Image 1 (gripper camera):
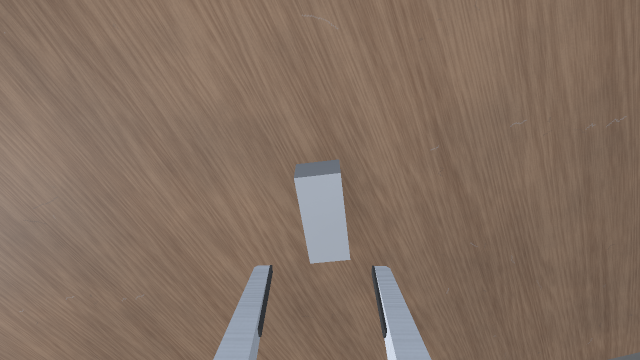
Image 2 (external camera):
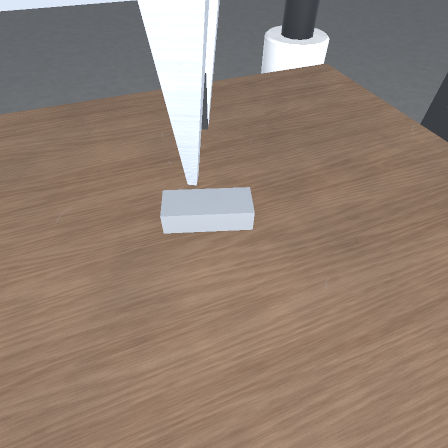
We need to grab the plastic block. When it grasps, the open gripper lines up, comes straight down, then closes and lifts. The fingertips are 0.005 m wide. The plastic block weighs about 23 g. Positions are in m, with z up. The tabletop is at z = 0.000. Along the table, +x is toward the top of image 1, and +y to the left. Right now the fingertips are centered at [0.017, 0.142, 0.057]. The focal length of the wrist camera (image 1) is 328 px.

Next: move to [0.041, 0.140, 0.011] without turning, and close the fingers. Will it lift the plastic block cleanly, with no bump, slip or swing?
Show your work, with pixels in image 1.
Open fingertips: [282, 174] and [366, 175]
Their height above the table: 0.011 m
Way in: clear.
The fingers overlap it by 0.006 m from their tips.
Width at the pads: 0.025 m
Once gripped, the pads press on it head-on.
Weight: about 23 g
Center of mass: [324, 213], 0.028 m horizontally from the middle of where it's gripped
The pads can hold that.
Answer: Yes

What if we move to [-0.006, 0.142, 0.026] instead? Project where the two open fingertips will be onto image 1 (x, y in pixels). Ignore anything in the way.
[282, 258] and [361, 259]

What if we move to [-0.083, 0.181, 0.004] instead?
[238, 315] and [299, 316]

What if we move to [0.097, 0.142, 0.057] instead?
[256, 95] and [389, 96]

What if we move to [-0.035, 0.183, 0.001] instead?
[229, 265] and [295, 266]

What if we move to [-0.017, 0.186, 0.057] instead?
[191, 316] and [281, 317]

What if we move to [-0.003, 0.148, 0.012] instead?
[274, 240] and [349, 240]

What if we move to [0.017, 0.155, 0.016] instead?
[258, 215] and [338, 216]
